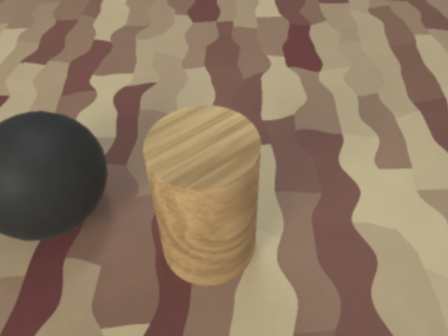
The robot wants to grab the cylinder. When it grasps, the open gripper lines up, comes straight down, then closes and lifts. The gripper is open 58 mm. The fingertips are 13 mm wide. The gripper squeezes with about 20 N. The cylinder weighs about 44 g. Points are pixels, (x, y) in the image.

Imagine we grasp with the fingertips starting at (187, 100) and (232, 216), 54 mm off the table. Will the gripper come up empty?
No.
